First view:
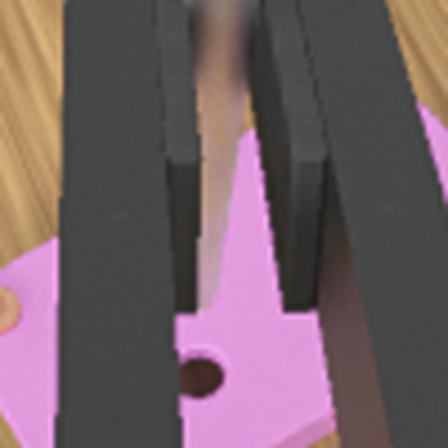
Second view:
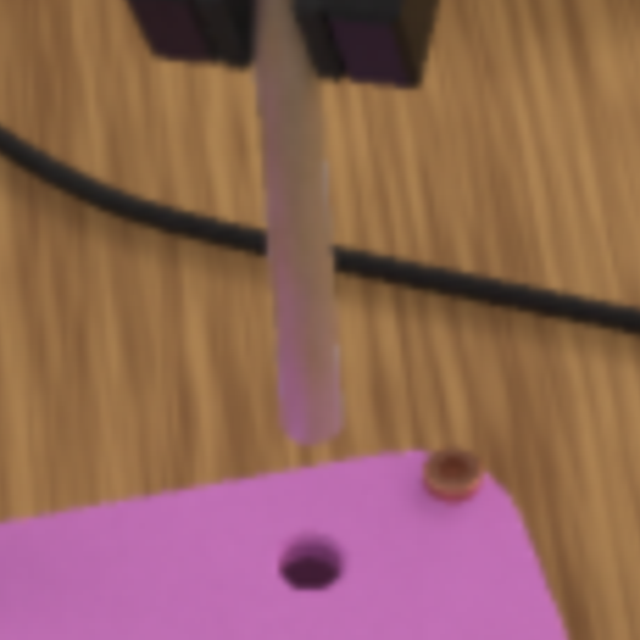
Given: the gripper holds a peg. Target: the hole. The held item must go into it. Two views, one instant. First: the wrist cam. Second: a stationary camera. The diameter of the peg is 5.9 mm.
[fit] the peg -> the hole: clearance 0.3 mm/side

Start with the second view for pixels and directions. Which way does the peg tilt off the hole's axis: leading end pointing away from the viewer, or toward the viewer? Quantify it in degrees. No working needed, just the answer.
3 degrees toward

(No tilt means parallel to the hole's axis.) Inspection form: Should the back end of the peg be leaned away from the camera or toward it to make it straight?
The back end should be leaned 3° toward the camera.

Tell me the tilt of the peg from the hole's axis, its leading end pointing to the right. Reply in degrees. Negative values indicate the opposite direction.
4

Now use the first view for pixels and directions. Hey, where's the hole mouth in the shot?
(198,371)

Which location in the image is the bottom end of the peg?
(191,291)

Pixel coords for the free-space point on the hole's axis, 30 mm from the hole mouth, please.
(186,264)

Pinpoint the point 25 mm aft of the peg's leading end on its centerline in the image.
(202,190)

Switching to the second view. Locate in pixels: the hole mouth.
(310,561)

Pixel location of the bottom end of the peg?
(312,426)

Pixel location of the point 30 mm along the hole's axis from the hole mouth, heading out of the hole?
(318,361)

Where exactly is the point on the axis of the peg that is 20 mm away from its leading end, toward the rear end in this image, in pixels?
(301,272)

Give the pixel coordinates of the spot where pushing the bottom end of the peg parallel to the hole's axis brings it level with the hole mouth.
(307,567)

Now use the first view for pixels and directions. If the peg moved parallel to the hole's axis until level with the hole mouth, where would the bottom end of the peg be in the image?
(199,365)

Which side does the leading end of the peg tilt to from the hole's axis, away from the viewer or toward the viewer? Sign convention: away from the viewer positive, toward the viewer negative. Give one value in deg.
3

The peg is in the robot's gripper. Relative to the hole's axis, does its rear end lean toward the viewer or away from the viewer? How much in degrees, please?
3 degrees toward
